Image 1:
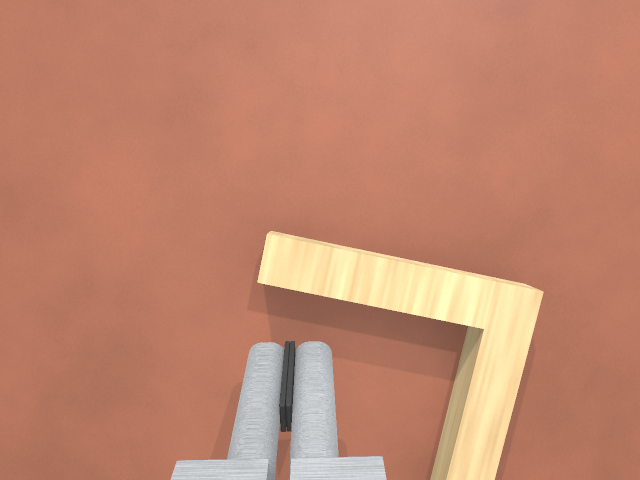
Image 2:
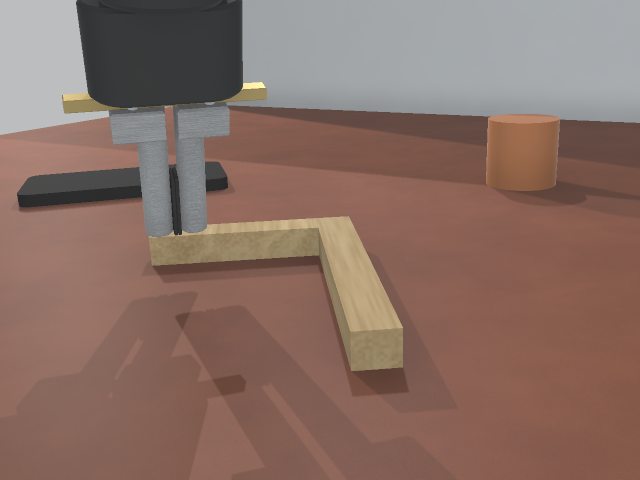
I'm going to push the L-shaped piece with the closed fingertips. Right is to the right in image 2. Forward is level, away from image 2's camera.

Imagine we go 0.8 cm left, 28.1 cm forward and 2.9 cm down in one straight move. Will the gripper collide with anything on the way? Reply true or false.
true
